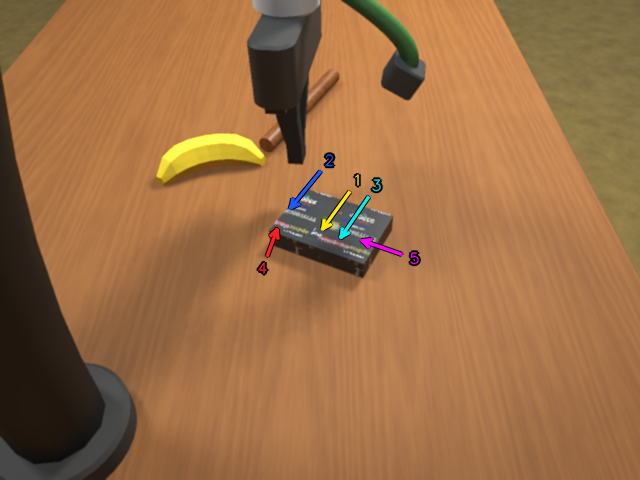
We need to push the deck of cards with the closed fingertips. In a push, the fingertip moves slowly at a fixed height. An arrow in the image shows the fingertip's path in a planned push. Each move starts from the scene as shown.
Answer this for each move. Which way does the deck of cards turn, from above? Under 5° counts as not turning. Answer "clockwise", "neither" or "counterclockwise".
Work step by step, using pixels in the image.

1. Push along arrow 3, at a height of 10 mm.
Center of mass: (331, 230)
Path: (368, 197) to (341, 237)
Looking along the push, its line passes 12 mm left of the center of mass.
Pushing on the left turns it clockwise.
Answer: clockwise

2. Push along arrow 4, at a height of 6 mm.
Center of mass: (331, 230)
Path: (267, 255) to (276, 229)
Looking along the push, its line passes 50 mm left of the center of mass.
Pushing on the left turns it clockwise.
Answer: clockwise
